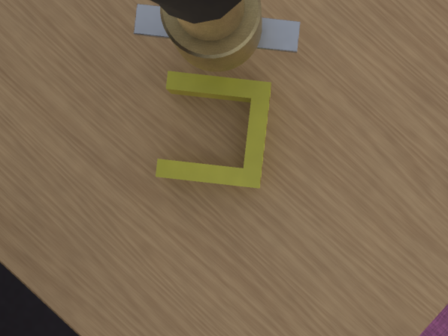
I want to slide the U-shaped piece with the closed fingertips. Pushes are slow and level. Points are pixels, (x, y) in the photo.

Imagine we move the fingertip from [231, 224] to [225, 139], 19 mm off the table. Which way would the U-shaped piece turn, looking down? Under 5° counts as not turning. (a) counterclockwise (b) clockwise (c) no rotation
c

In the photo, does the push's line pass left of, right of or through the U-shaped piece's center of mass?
Through it

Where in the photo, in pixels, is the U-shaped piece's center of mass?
[225, 132]

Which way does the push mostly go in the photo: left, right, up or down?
up
